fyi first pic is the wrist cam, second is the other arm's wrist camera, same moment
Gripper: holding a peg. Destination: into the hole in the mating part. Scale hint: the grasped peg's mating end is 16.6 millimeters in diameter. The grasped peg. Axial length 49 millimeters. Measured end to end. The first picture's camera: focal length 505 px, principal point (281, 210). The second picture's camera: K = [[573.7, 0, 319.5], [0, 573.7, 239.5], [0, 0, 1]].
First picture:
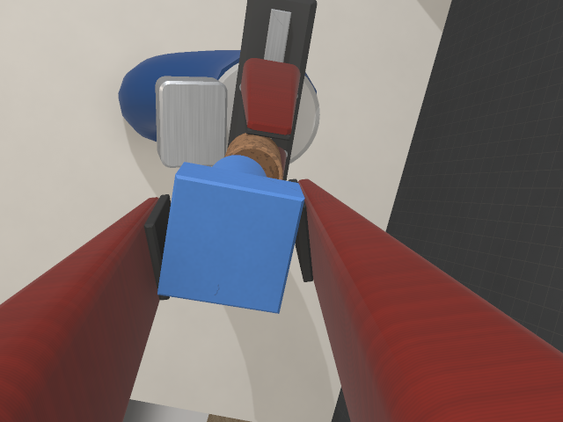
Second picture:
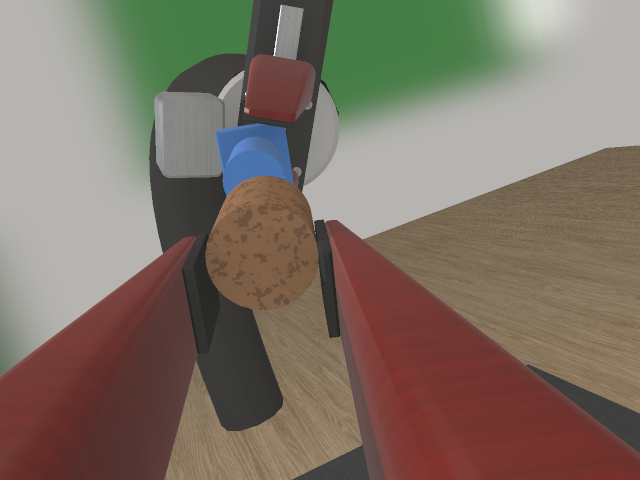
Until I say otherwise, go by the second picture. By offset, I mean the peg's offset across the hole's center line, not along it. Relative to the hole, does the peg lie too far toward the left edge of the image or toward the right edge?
It lies too far toward the left edge.
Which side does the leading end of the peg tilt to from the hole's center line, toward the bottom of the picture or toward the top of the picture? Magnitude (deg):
1.4 degrees up
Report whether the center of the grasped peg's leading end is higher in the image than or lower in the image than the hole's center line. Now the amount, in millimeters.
3.3 mm higher
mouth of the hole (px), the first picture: (251, 176)
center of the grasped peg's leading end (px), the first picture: (237, 185)
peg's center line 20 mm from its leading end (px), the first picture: (234, 205)
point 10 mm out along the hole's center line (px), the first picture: (250, 184)
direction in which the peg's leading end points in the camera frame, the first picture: [-0.06, -0.27, 0.96]
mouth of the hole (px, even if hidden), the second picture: (266, 220)
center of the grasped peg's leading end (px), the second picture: (254, 181)
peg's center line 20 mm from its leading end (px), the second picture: (255, 169)
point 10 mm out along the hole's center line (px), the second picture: (267, 209)
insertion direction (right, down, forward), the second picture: [0.06, 0.30, -0.95]
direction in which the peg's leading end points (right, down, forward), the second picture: [0.09, 0.27, -0.96]
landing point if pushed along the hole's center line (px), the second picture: (247, 206)
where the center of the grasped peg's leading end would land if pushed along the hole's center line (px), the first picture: (241, 163)
